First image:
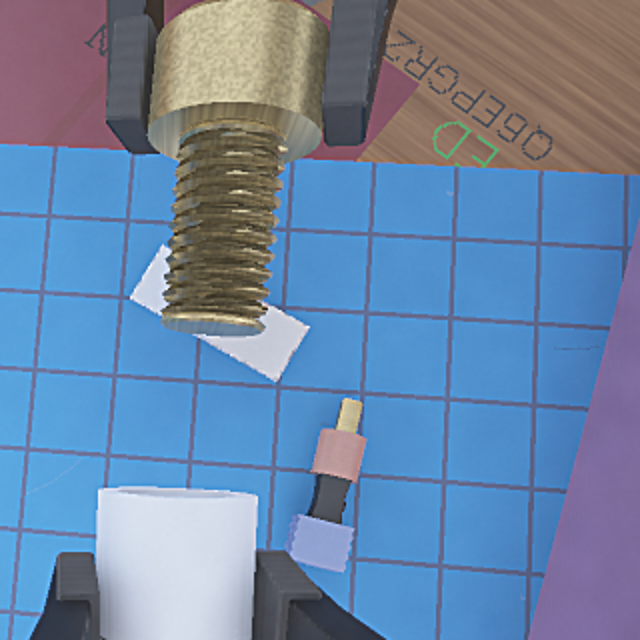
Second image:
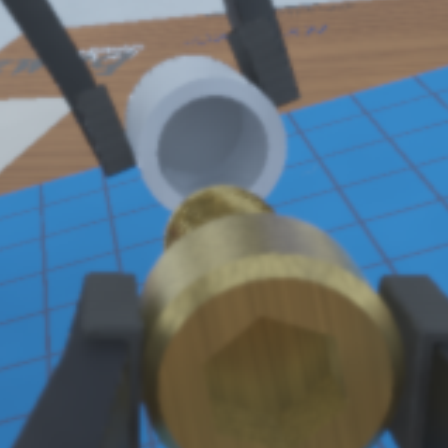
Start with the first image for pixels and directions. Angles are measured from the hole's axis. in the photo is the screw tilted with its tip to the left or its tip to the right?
left

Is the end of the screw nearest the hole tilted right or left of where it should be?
left

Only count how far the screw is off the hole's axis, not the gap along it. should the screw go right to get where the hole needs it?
no

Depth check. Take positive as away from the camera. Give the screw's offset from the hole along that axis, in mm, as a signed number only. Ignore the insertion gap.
+7.0
